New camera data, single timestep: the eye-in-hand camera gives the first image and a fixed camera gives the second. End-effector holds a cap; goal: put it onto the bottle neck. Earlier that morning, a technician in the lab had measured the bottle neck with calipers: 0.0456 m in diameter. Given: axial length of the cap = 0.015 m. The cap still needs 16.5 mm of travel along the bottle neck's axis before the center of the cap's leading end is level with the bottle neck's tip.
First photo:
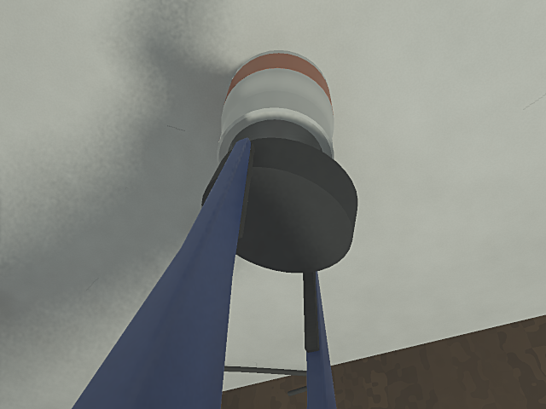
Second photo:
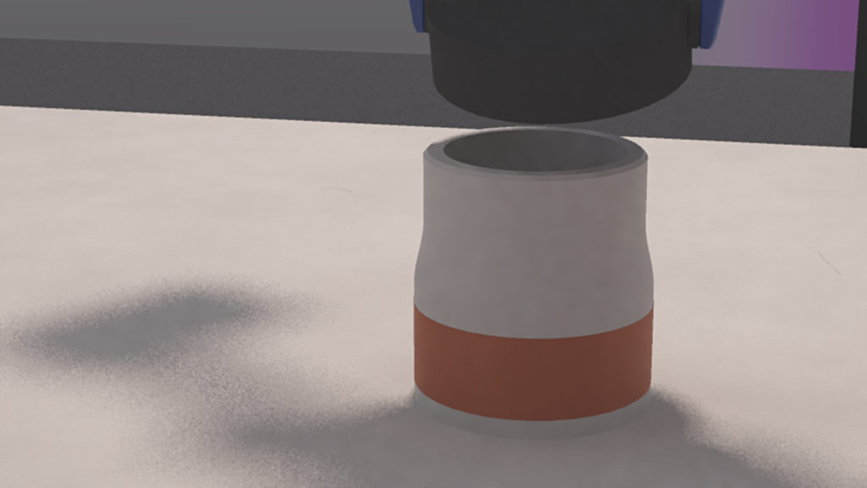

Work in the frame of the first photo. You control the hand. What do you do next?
Swing the cap's back end 13° right and 6° to the near side, pivoting on its leading end. Shift the cap 0.42 cm left and 0.31 cm to the near side. Then push it straight on.

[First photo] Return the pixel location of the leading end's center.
(284, 196)

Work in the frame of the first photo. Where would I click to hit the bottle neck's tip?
(275, 162)

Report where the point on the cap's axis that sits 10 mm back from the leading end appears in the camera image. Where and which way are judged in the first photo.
(278, 216)

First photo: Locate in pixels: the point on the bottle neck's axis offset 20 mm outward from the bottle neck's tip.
(273, 195)

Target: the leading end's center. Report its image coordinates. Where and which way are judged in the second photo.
(561, 68)

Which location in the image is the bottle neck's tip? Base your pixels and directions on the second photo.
(535, 149)

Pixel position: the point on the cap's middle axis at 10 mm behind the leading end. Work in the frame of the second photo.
(559, 21)

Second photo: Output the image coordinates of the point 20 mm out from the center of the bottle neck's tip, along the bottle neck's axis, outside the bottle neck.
(536, 51)

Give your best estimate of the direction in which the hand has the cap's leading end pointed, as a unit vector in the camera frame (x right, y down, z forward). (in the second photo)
[0.09, 0.87, 0.49]

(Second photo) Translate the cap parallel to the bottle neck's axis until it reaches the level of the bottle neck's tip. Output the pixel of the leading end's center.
(560, 148)

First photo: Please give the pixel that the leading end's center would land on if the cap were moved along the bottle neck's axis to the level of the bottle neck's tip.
(285, 169)

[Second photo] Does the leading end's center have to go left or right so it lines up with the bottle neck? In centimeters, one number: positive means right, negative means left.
-0.51

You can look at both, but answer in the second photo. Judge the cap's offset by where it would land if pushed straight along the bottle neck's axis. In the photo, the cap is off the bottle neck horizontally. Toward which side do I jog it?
The left side
